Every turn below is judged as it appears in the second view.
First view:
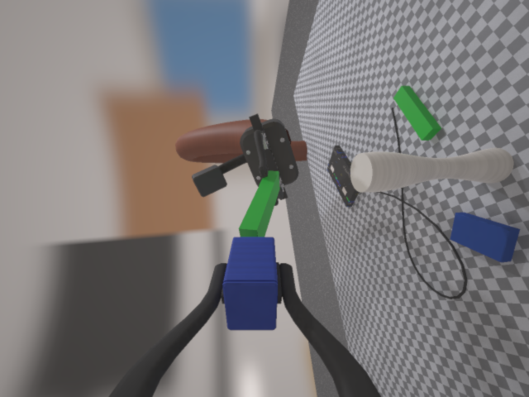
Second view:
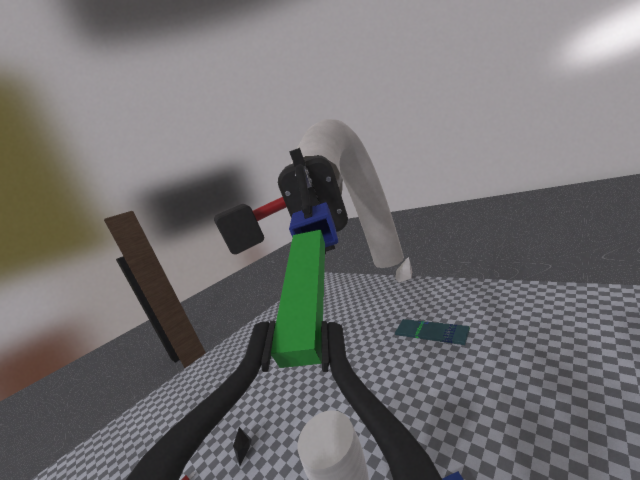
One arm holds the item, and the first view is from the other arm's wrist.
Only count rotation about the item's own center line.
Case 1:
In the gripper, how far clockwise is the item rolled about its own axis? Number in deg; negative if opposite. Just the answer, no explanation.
-16.5
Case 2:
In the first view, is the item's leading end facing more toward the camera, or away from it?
Toward
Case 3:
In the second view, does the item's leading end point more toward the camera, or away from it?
Away
